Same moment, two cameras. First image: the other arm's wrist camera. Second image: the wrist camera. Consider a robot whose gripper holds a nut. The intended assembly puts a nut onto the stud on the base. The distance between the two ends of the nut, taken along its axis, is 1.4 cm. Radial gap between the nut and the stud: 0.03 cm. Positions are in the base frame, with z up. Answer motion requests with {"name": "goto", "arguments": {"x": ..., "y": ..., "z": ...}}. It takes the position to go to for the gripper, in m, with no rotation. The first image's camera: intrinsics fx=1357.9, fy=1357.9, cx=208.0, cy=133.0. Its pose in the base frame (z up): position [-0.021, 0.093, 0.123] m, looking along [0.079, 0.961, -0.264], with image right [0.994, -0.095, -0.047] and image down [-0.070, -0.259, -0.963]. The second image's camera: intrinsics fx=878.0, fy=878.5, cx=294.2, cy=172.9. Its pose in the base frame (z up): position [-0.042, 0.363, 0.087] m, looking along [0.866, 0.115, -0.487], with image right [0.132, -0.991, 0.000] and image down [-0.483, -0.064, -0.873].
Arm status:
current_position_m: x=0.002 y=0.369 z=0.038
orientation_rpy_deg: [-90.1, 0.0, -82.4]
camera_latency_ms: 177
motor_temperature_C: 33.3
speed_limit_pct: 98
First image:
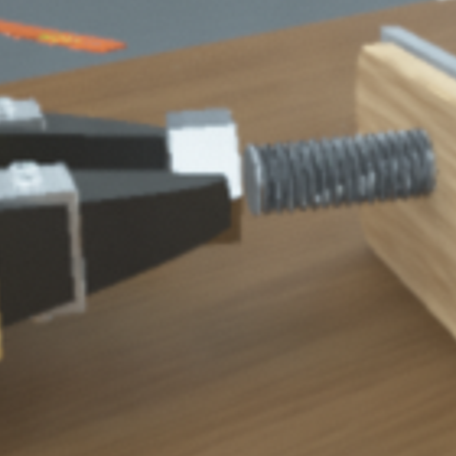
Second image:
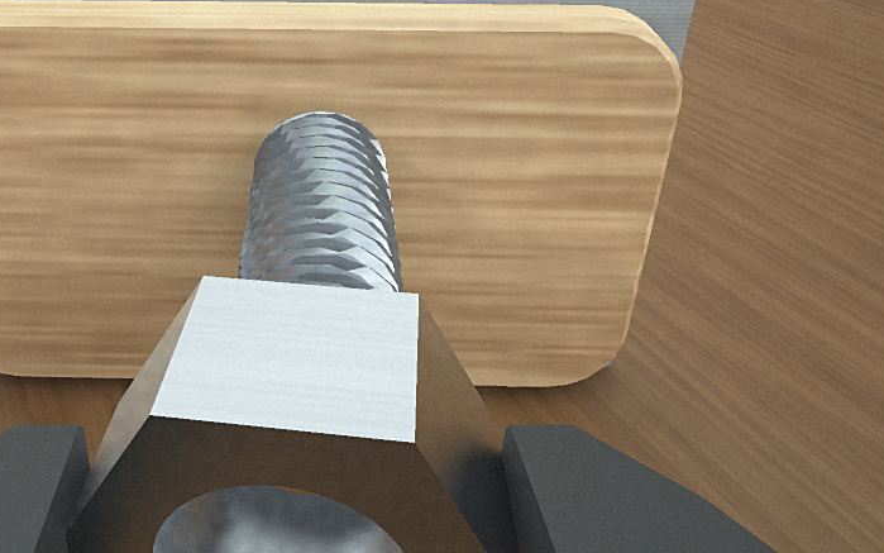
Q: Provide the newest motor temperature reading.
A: 33.3 C
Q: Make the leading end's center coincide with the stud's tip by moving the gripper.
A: {"name": "goto", "arguments": {"x": 0.005, "y": 0.369, "z": 0.036}}
